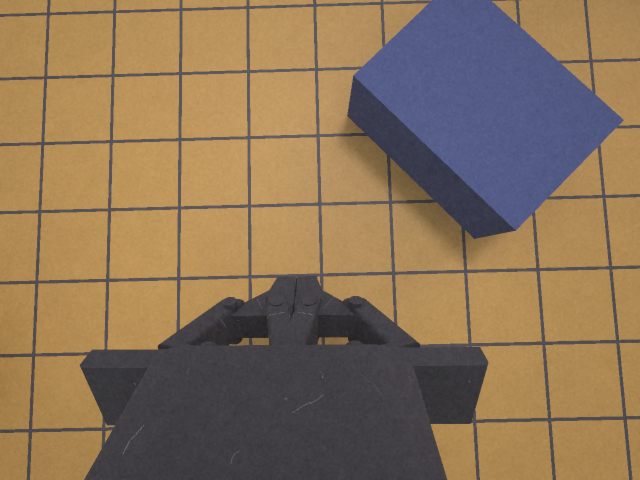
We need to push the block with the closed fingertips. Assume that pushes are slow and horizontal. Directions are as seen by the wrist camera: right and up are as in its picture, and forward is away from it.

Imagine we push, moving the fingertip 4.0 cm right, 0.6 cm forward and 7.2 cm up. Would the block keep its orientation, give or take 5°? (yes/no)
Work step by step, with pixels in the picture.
The push goes from (297, 286) to (399, 100).
In the picture, it goes mostly up.
The center of mass is at (468, 117).
The push's line passes left of the center of mass.
Pushing up, left of the center of mass, turns it clockwise.
Answer: no

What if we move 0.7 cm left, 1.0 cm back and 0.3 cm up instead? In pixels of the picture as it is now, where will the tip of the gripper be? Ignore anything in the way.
(274, 282)
